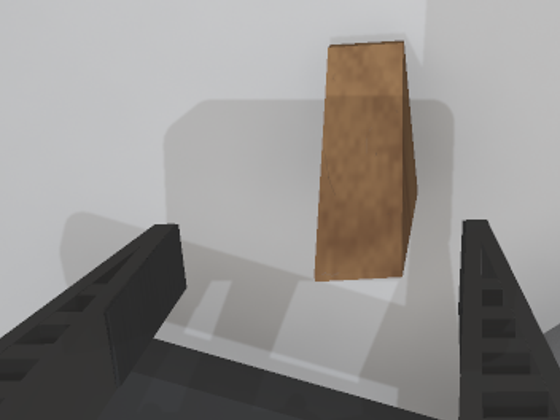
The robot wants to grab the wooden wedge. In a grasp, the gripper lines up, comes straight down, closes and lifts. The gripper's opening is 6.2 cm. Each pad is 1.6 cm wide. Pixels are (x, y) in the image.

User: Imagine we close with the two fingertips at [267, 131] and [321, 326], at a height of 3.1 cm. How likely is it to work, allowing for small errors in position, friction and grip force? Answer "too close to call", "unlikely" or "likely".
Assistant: unlikely
